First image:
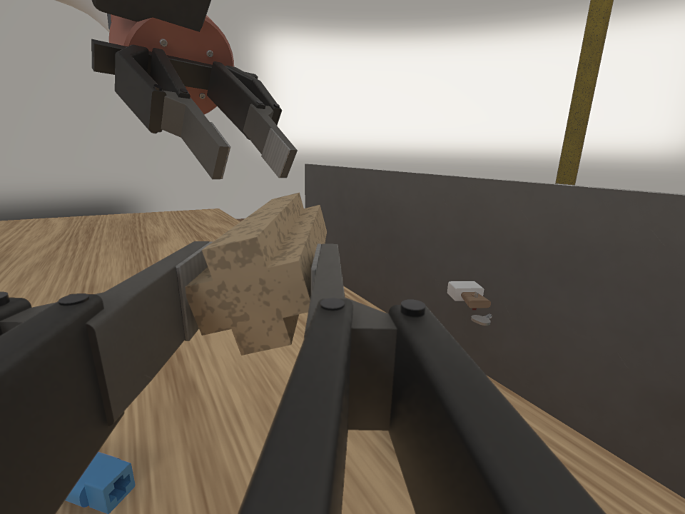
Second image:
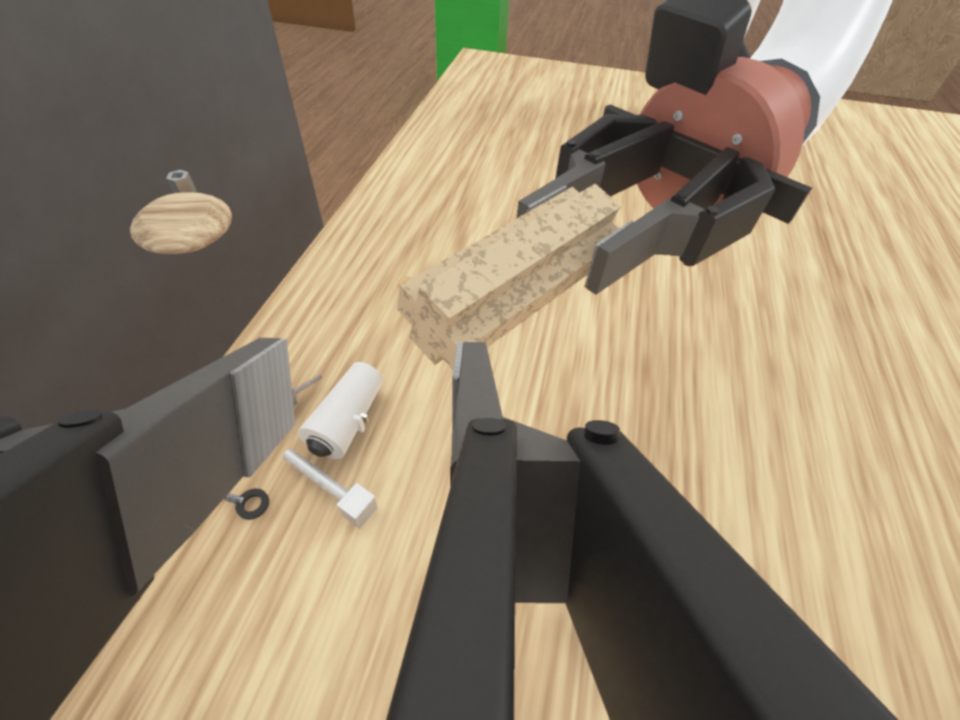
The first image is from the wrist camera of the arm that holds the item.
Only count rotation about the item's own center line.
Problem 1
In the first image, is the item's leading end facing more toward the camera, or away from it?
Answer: away

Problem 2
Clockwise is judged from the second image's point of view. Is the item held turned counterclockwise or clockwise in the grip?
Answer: clockwise

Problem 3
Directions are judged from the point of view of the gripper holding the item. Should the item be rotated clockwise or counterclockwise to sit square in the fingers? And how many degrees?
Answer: clockwise, 15°
